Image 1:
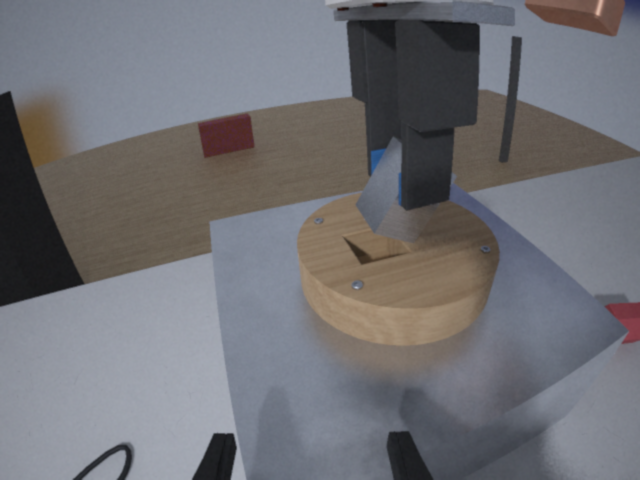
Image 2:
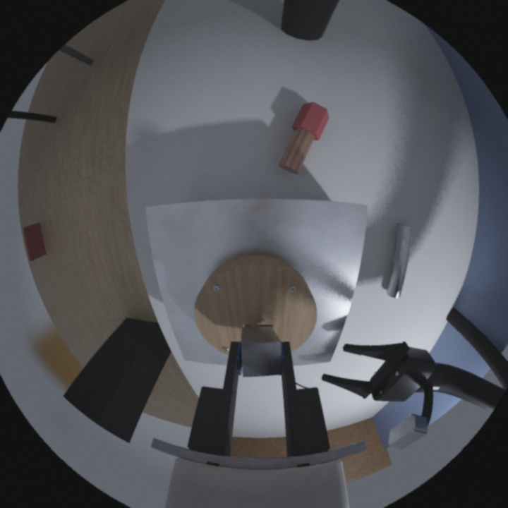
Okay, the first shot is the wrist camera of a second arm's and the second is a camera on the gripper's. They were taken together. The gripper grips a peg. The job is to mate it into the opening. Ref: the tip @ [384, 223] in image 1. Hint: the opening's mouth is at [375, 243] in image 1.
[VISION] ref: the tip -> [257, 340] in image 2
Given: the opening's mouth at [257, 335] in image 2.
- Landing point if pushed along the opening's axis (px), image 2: [257, 332]
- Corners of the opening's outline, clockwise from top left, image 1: [343, 235], [387, 225], [410, 251], [362, 263]
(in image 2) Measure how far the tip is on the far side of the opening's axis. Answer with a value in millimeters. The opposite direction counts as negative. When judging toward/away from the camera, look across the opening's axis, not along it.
-4
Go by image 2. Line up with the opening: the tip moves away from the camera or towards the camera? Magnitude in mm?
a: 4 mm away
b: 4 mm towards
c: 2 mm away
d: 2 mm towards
a
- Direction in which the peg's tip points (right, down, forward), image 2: [-0.07, 0.16, 0.99]
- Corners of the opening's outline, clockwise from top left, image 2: [242, 324], [272, 325], [271, 344], [243, 344]
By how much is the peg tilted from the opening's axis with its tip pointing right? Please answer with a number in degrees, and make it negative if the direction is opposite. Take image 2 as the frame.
-5
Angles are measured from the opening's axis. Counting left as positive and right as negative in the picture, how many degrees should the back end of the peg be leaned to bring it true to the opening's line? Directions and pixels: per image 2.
5°
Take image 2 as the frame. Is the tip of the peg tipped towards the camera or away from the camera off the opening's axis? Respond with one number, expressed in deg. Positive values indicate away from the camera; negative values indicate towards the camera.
27
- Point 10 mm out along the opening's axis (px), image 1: [376, 226]
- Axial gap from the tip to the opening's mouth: 10 mm
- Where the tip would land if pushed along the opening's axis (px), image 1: [383, 241]
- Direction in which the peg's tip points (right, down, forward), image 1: [-0.41, 0.77, 0.49]
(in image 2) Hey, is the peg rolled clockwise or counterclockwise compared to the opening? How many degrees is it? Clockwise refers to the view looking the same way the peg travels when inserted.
0 degrees
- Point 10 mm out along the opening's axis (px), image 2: [257, 343]
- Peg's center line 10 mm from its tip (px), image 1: [394, 207]
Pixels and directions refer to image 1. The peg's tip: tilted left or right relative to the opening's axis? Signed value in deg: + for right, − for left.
-27
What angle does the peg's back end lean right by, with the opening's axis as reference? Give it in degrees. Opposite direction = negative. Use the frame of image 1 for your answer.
27
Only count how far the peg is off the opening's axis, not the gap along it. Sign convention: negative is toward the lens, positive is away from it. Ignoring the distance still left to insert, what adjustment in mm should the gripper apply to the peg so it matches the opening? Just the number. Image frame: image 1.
-2
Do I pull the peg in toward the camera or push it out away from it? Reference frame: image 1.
Pull it in toward the camera, 2 mm.
